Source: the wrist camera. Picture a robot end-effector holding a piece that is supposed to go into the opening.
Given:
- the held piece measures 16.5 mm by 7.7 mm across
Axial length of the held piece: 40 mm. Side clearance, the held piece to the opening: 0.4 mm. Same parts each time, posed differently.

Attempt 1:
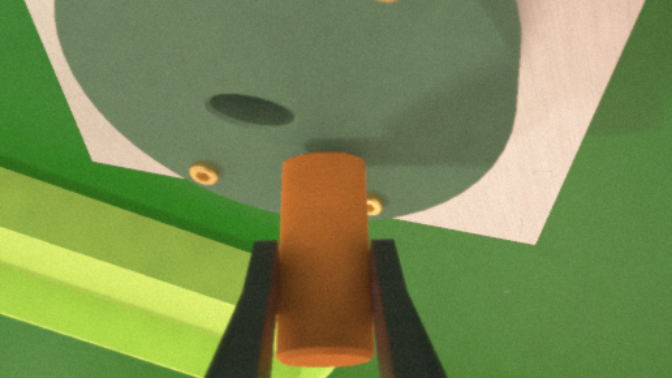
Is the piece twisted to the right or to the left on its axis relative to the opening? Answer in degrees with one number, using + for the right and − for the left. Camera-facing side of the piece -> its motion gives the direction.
-2
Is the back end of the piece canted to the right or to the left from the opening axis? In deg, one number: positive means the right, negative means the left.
+13
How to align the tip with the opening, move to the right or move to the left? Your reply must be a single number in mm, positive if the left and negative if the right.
+16.7
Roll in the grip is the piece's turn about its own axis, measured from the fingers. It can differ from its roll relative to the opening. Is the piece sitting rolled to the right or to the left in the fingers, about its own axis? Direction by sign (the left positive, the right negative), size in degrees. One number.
+2
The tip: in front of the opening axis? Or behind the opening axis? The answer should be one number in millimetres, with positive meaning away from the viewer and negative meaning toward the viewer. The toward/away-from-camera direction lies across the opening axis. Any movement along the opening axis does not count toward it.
+5.2
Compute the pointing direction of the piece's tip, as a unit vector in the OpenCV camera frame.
[-0.02, -0.78, 0.62]

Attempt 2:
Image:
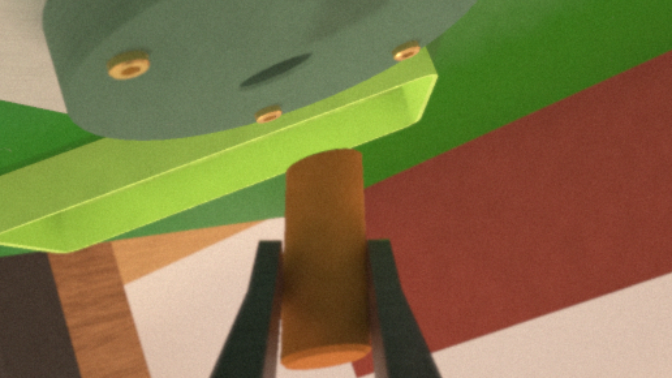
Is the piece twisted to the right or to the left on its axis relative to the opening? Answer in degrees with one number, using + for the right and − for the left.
-4
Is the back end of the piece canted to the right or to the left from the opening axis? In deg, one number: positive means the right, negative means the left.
-17
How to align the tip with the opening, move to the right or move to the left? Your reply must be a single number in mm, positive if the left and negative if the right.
+2.5
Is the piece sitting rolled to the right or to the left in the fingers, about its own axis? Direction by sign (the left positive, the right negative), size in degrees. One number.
+27
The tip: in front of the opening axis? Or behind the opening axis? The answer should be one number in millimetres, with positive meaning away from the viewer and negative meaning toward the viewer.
-2.0
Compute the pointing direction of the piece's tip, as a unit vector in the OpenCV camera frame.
[-0.02, -0.78, 0.62]

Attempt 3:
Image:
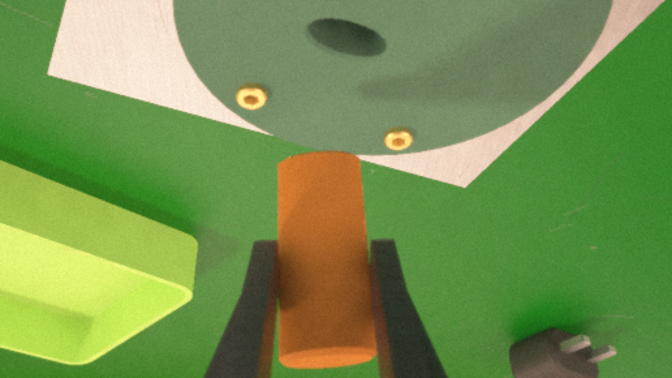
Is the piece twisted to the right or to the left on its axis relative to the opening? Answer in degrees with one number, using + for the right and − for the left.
-31
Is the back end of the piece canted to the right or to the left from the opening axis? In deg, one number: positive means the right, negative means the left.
+1
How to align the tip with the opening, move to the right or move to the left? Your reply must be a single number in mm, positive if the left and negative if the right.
-6.9
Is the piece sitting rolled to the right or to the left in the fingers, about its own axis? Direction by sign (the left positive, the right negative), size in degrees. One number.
+5
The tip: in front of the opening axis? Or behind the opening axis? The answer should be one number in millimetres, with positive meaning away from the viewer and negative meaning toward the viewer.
+13.8
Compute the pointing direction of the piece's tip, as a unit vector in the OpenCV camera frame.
[-0.06, -0.79, 0.61]

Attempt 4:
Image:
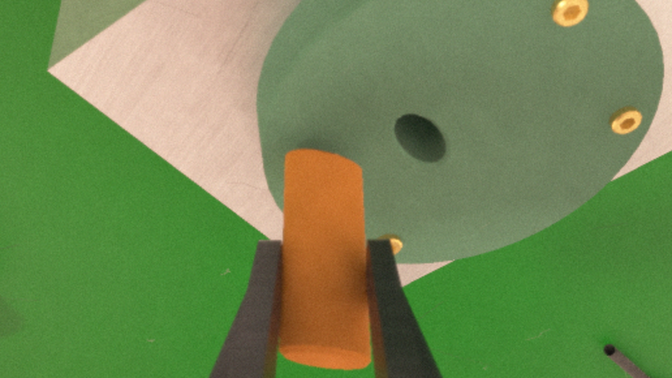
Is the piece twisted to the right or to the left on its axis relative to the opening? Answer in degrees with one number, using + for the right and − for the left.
-32
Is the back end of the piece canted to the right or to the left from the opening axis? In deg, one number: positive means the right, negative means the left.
-10
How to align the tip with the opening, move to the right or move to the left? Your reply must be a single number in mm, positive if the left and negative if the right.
-20.2
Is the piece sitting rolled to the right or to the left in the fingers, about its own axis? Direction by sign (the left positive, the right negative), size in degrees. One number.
-25
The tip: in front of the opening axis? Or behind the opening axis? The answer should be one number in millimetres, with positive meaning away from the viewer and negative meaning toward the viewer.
-6.4
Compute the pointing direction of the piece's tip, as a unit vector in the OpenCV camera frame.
[-0.02, -0.78, 0.62]

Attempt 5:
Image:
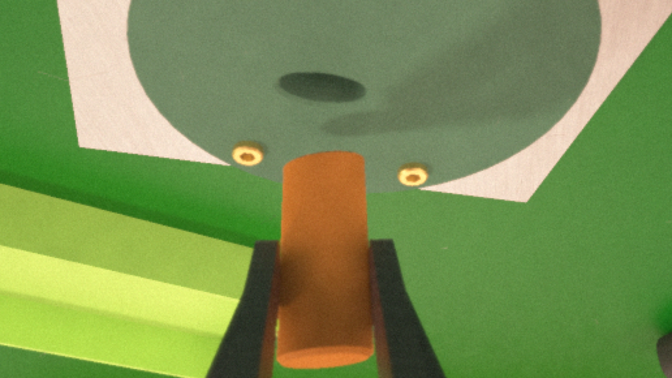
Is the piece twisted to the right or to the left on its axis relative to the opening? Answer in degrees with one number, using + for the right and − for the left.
-24
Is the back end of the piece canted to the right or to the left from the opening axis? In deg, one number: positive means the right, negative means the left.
+2
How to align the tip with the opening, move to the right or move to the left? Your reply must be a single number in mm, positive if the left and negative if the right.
+0.8
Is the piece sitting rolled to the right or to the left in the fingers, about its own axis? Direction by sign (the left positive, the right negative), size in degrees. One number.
+13
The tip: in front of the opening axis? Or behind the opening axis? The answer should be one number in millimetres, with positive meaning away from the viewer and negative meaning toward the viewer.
+12.2
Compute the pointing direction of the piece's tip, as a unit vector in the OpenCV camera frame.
[-0.02, -0.78, 0.62]

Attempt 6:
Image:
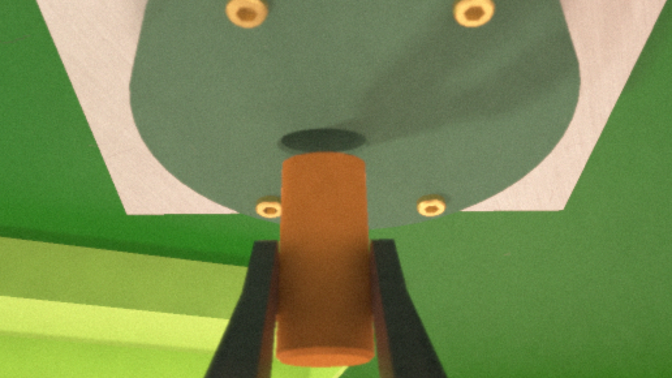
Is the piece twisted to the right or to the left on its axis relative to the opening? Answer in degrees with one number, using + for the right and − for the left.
0
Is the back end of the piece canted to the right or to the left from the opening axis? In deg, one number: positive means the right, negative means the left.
0
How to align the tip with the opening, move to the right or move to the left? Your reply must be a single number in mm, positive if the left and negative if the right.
0.0
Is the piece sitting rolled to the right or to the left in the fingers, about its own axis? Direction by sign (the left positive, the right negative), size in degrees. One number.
0
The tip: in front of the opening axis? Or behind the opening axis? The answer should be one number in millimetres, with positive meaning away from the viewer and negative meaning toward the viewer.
0.0
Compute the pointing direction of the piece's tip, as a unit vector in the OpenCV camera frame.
[-0.02, -0.78, 0.62]

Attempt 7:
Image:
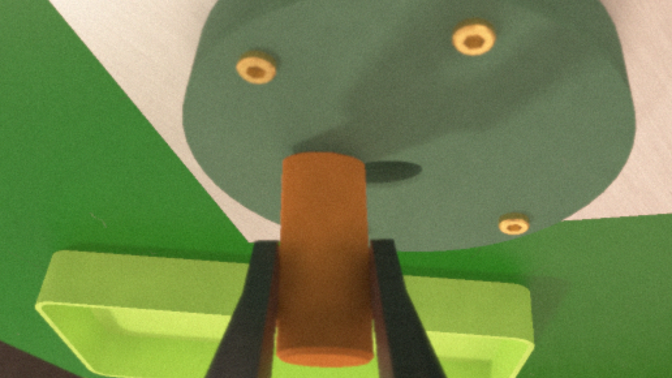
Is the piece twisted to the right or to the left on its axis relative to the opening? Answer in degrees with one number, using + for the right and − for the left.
+25
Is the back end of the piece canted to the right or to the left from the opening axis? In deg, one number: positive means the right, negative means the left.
+6
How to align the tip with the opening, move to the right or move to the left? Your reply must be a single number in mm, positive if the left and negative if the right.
-11.7
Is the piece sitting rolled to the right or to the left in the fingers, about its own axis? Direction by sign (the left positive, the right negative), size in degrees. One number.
-7
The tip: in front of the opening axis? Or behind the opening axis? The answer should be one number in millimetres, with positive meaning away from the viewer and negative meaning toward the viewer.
-4.9
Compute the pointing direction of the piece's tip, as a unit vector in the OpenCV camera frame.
[-0.02, -0.78, 0.62]

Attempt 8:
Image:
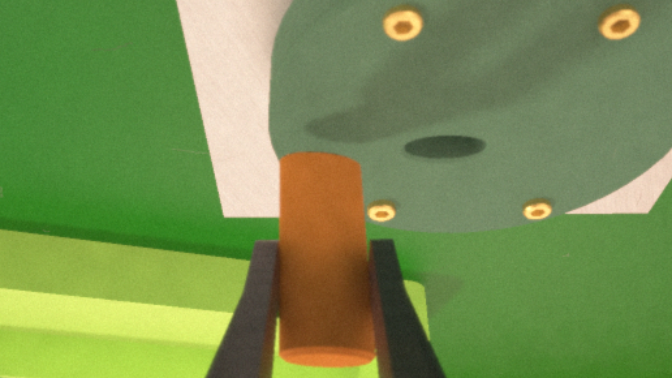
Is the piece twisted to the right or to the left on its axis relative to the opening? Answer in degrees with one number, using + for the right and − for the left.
+13
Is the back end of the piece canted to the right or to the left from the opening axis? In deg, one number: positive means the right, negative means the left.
+2
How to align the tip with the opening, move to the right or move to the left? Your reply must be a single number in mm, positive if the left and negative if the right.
-25.8
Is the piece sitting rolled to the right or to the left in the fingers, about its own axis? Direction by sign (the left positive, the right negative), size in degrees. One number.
-13
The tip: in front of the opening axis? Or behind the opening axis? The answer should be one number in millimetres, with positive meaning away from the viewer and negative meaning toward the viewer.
-7.2
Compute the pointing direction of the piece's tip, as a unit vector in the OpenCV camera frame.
[-0.05, -0.78, 0.62]
